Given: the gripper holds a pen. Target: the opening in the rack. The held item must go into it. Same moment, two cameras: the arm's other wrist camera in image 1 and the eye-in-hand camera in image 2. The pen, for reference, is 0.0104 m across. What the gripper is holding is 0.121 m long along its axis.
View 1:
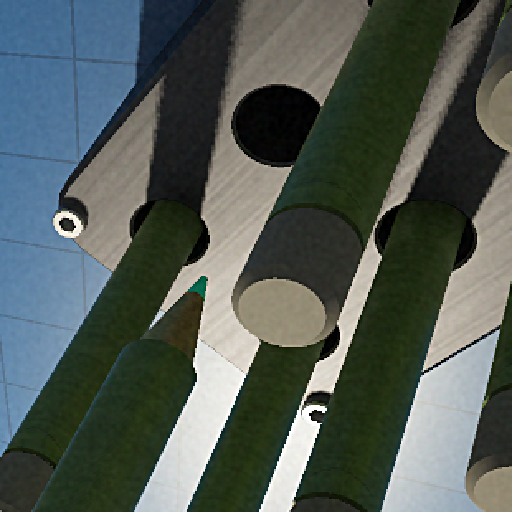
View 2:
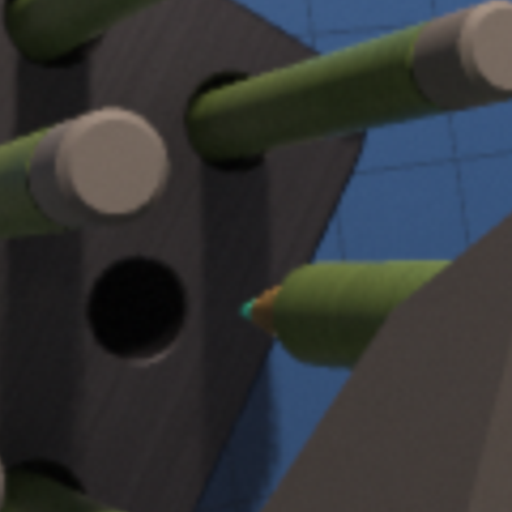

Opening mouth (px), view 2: (138, 309)
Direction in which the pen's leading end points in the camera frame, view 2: [-0.42, 0.17, 0.89]
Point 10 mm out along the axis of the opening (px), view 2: (161, 311)
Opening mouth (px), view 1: (278, 126)

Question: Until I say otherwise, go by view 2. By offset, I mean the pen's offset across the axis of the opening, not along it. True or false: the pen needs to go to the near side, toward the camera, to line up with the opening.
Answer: False

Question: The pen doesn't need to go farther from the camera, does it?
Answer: Yes, it does.
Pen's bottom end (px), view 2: (245, 311)
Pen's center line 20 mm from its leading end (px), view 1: (157, 367)
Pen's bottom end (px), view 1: (204, 278)
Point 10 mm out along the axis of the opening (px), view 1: (261, 158)

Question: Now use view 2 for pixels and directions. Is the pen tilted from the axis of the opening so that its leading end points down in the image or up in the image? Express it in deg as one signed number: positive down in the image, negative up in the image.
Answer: 0
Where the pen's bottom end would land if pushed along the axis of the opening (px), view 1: (281, 130)
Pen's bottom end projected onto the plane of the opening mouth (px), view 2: (134, 306)
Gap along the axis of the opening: 41.8 mm
